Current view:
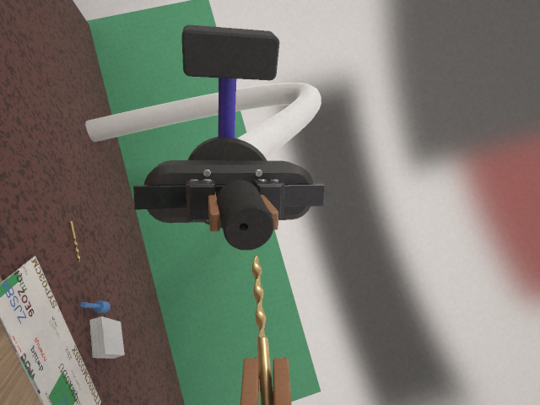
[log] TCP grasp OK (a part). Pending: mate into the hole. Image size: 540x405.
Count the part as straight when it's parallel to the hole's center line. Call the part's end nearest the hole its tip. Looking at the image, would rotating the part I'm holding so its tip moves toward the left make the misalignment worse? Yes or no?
No
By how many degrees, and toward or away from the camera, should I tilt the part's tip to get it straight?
20 degrees, away from the camera.
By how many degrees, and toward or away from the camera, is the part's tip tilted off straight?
20 degrees, toward the camera.
